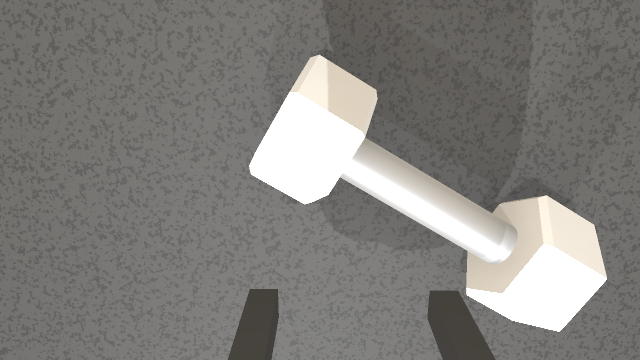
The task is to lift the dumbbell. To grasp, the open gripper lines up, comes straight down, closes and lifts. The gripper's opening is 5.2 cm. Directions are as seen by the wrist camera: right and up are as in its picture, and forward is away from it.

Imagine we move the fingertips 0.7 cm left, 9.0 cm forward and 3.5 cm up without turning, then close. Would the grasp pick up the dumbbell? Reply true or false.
false

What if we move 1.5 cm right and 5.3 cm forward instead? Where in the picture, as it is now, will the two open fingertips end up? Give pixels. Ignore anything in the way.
(321, 270) and (432, 271)

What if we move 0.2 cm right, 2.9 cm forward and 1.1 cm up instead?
(289, 257) and (414, 258)

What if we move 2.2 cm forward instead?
(283, 287) and (414, 288)

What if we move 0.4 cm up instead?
(278, 291) and (428, 293)
